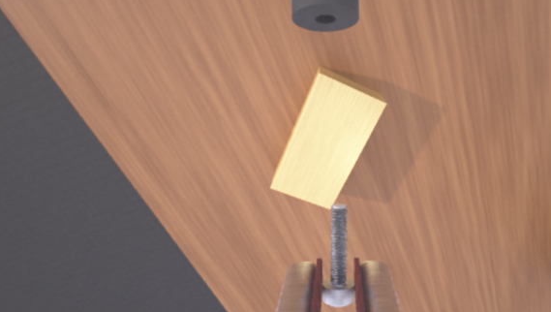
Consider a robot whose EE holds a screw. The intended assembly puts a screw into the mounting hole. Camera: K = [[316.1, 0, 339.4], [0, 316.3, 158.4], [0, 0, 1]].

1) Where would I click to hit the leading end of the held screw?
(339, 205)

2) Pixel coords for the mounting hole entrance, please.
(325, 19)

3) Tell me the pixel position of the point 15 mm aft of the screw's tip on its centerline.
(338, 268)

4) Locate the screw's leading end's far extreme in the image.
(339, 203)

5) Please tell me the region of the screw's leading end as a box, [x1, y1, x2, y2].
[330, 203, 347, 206]

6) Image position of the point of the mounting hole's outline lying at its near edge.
(325, 14)

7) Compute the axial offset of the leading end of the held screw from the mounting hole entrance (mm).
42.9

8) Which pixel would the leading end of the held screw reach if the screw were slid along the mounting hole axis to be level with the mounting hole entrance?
(335, 19)

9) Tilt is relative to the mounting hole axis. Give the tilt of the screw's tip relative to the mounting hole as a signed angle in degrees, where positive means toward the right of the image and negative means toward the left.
+2°
